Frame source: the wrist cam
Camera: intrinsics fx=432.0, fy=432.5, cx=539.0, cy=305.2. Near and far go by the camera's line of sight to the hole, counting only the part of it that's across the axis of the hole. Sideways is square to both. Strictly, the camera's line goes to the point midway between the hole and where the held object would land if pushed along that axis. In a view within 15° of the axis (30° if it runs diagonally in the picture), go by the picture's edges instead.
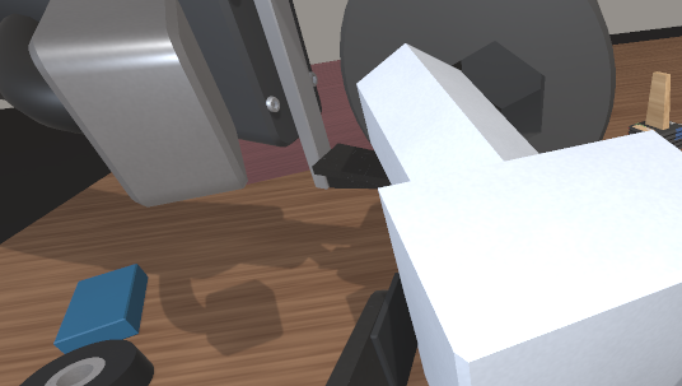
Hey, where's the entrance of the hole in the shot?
(495, 102)
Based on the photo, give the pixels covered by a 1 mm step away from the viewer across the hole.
3.4
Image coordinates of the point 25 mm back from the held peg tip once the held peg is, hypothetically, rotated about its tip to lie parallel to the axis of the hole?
(395, 151)
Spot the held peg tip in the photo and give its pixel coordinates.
(415, 107)
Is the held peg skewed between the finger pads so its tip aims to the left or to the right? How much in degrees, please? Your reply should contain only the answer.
27° left
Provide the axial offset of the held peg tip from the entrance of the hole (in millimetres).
9.5
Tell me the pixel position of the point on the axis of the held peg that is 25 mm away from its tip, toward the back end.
(445, 150)
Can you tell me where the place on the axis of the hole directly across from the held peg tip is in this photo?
(493, 116)
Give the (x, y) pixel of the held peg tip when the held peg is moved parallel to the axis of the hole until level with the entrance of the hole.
(421, 93)
